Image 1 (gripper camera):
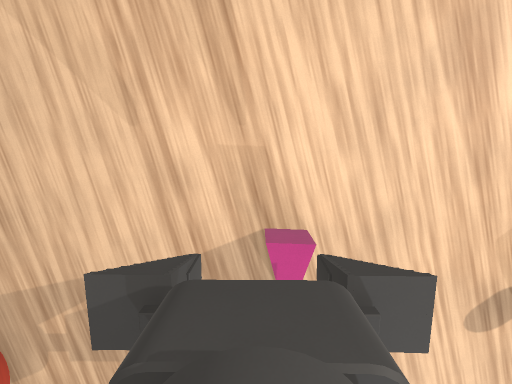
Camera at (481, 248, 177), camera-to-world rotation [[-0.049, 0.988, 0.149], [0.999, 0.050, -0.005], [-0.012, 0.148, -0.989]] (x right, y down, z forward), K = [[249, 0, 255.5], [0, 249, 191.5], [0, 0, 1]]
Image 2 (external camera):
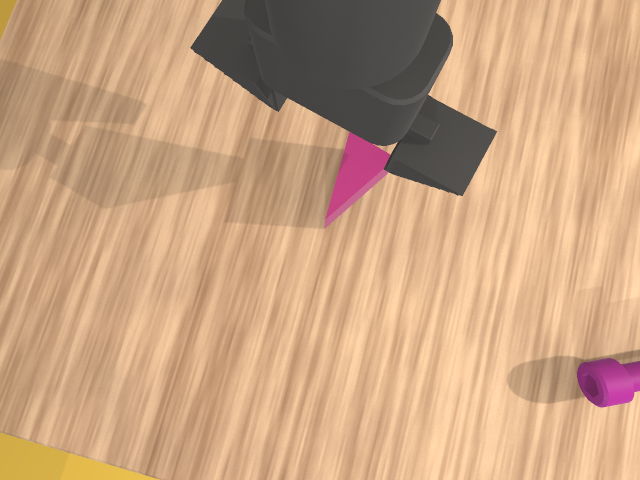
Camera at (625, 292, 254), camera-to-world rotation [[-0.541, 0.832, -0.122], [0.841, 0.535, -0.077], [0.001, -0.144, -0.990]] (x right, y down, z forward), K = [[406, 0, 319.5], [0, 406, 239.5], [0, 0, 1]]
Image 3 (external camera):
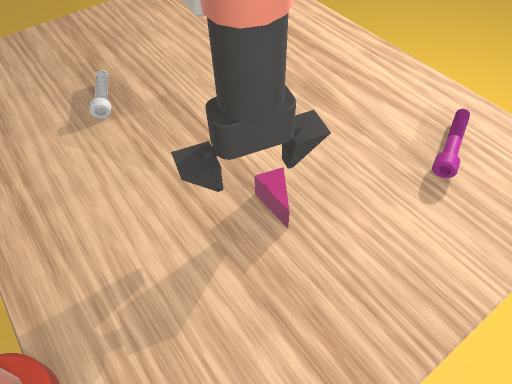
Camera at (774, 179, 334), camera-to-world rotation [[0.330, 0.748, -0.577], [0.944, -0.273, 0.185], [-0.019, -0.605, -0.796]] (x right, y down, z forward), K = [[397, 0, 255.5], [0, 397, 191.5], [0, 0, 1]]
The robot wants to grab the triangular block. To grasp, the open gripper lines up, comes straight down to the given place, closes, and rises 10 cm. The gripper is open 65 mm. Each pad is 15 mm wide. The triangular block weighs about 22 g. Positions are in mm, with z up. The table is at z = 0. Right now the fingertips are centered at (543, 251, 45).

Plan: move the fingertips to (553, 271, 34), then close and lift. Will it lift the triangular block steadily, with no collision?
No

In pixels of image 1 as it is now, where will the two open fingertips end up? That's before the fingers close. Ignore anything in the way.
(237, 274) and (343, 274)

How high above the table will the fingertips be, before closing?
34 mm

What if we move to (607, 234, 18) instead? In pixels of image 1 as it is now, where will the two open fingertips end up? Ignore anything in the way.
(184, 333) and (275, 333)

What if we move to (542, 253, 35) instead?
(207, 257) and (315, 257)
